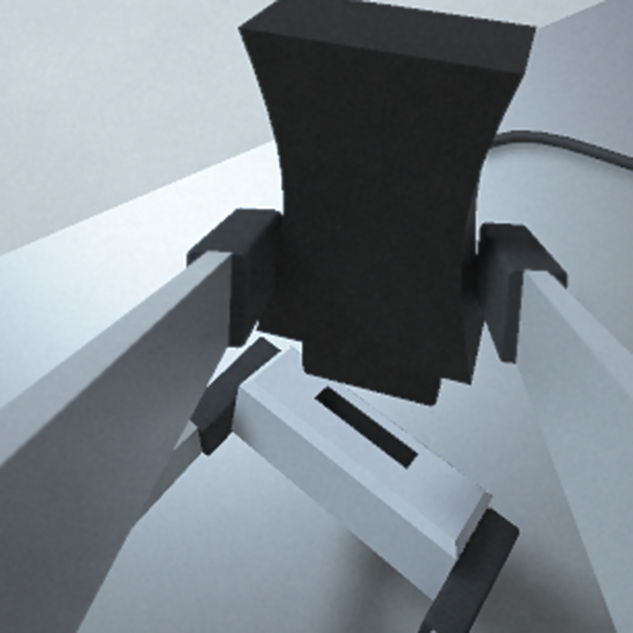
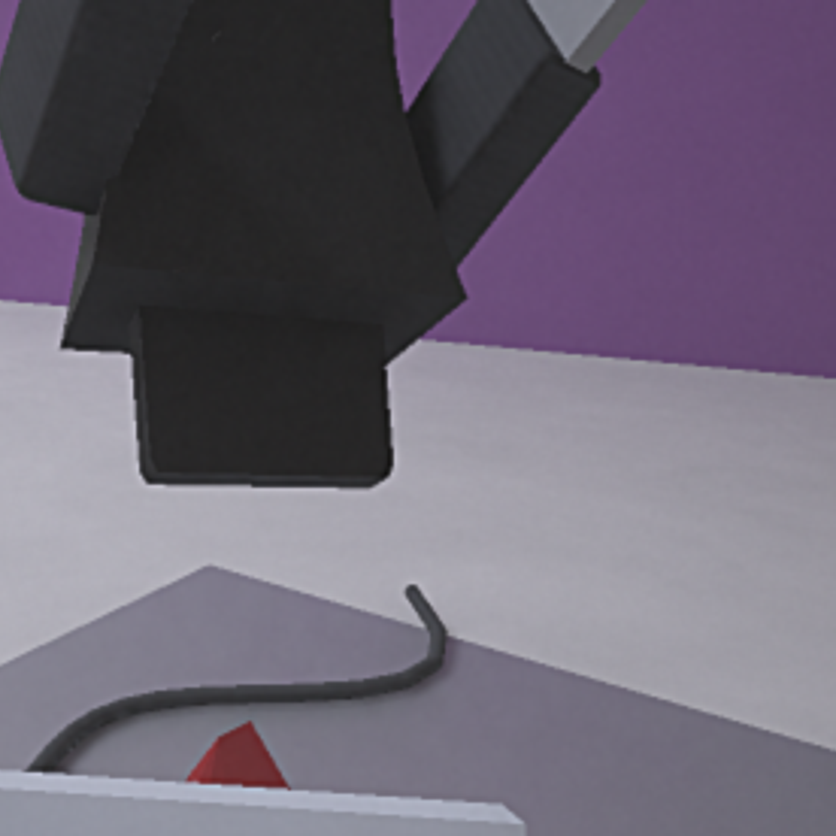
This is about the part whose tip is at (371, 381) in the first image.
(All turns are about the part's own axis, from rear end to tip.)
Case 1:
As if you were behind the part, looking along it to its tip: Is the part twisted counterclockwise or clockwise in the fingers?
Clockwise
